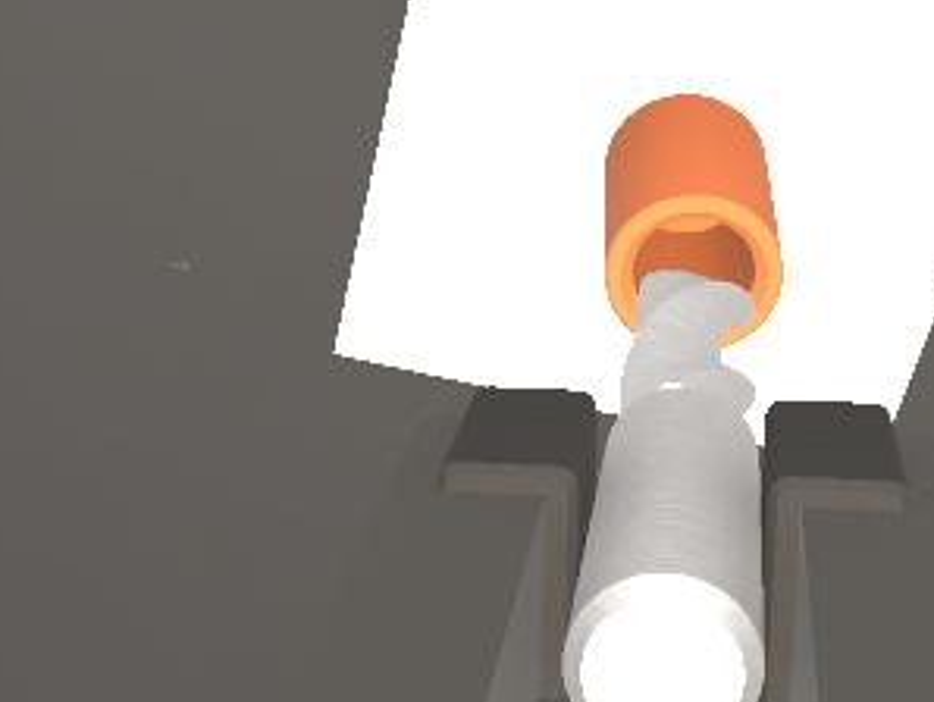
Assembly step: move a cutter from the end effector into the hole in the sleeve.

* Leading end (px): (696, 300)
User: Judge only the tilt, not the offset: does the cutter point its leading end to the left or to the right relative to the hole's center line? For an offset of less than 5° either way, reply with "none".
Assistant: none
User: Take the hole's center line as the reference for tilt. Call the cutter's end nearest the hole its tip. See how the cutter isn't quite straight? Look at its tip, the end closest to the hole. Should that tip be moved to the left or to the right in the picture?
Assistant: Left
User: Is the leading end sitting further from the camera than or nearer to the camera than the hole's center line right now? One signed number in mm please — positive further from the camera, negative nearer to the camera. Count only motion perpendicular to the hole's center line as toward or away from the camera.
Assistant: 0.0
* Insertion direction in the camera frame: [-0.03, -0.55, 0.83]
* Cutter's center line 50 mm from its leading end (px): (678, 494)
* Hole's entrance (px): (694, 278)
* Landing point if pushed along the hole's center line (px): (694, 278)
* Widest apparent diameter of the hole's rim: 124 px
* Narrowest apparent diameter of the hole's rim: 108 px
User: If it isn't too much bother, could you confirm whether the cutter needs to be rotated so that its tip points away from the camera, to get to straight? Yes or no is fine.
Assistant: No
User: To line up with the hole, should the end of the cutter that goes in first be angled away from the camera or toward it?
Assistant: toward
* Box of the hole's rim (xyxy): [632, 223, 756, 331]
